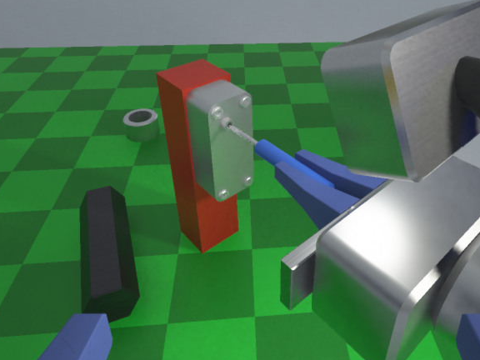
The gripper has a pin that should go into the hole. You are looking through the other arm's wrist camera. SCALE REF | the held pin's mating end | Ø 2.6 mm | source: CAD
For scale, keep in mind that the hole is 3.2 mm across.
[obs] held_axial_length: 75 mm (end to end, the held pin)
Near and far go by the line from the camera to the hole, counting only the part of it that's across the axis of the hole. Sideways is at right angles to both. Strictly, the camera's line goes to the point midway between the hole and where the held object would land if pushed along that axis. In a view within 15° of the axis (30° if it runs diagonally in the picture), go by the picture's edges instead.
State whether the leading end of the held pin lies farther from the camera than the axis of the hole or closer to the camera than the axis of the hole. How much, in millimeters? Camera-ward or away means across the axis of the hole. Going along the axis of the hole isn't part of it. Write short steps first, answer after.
Tip at [229, 125], hole at [229, 125]
Gap along the axis ≈ 1.5 mm
Pushed straight in, it lands at [227, 124]
Its miss has a component of 2.1 px closer to the camera
Scale that way ≈ 1.25 px/mm
Offset = 2.1 / 1.25 = 1.7 mm
Answer: 1.7 mm closer

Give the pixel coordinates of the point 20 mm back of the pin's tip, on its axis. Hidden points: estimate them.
[252, 141]

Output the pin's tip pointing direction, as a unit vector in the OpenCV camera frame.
[-0.68, -0.39, 0.62]

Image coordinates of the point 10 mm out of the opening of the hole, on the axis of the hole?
[240, 132]

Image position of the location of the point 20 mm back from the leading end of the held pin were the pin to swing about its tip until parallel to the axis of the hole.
[252, 141]

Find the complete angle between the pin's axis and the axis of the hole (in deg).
0
